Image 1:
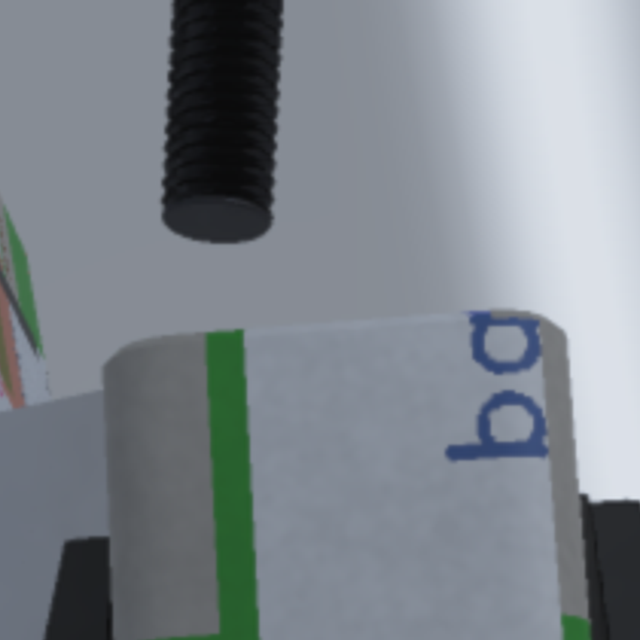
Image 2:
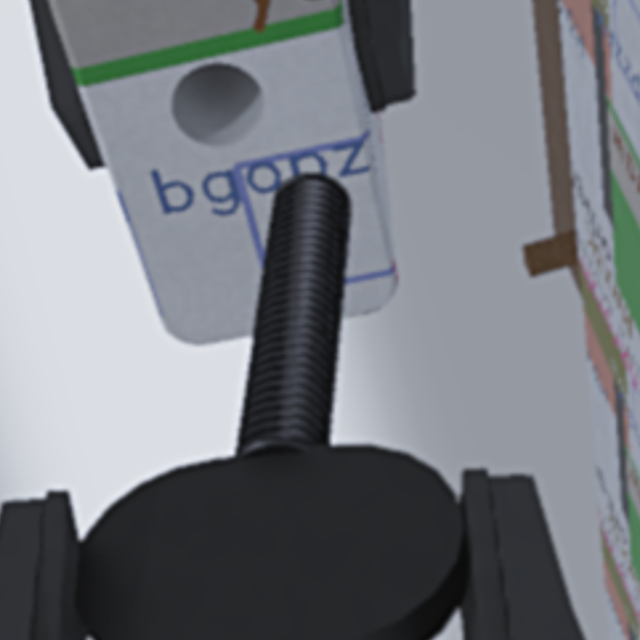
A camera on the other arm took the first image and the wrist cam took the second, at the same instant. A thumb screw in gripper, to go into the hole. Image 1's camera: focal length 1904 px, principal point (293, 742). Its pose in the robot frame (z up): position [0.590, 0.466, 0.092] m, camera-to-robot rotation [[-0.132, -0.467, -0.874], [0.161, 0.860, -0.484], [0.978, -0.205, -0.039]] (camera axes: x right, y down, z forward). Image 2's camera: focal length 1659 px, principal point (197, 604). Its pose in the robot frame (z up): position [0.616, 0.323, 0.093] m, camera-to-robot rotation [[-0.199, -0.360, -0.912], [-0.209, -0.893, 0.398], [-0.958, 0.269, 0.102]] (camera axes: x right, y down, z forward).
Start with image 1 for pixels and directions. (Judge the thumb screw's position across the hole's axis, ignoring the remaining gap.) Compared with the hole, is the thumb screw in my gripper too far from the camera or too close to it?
It's too far from the camera.
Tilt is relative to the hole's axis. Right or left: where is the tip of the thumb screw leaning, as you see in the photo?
left
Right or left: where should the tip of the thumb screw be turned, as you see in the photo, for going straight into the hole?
right
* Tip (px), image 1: (216, 224)
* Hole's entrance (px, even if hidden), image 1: (350, 415)
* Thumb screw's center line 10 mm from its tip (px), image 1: (226, 40)
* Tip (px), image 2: (312, 204)
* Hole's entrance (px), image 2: (217, 105)
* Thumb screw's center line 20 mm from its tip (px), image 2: (290, 386)
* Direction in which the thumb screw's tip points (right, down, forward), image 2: [0.12, -0.74, 0.66]
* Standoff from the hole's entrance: 11.6 mm
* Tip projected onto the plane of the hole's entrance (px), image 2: (307, 118)
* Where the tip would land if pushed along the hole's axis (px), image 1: (227, 440)
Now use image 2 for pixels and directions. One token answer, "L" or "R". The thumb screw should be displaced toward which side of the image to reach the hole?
L
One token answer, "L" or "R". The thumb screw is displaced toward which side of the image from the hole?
R
